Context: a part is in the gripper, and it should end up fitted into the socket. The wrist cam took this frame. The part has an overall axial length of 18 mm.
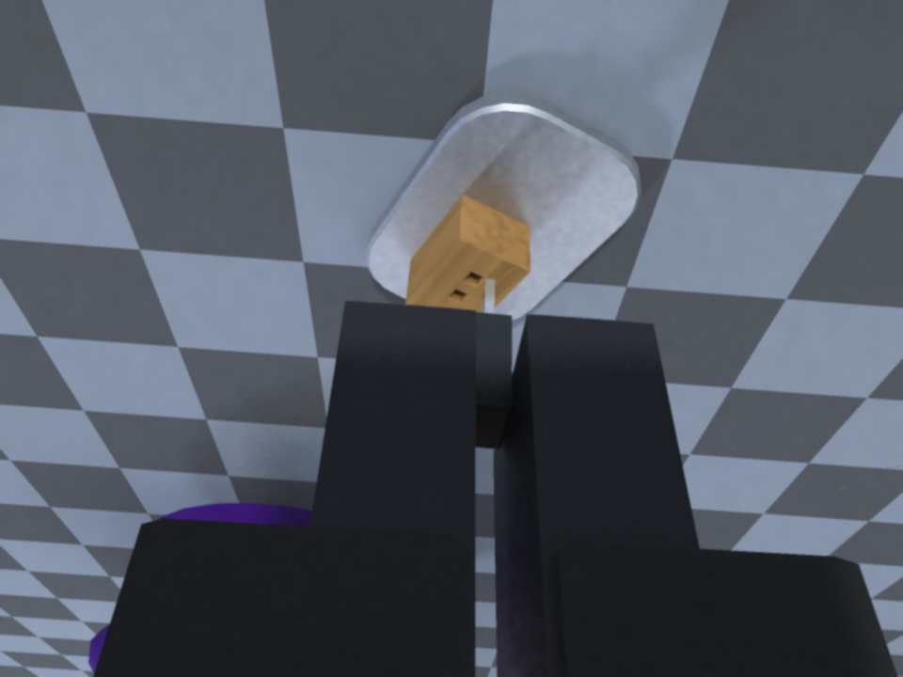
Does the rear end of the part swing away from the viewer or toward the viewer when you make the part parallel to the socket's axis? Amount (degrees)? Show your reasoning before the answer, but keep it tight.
If it were straight, the part would be seen about 49° from end-on
It's seen about 49° from end-on
Its rear end leans 49 - 49 = 0°
Answer: 0°
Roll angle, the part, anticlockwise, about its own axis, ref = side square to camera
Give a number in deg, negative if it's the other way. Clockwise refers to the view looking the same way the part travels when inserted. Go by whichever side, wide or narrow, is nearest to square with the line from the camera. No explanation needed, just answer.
-6
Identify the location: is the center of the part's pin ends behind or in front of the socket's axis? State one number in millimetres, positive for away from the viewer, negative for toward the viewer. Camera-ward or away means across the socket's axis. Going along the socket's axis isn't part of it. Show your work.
Tip at [487, 291], socket at [465, 288]
Gap along the axis ≈ 0.1 mm
Pushed straight in, it lands at [488, 291]
Its miss has a component of 1.7 px away from the viewer
Scale that way ≈ 5.75 px/mm
Offset = 1.7 / 5.75 = 0.3 mm
Answer: 0.3
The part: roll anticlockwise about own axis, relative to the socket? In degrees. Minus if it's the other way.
25
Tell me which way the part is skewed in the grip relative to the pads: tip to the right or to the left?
right
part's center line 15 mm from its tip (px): [484, 402]
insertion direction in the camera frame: [0.05, -0.79, 0.61]
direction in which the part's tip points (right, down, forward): [0.05, -0.79, 0.61]
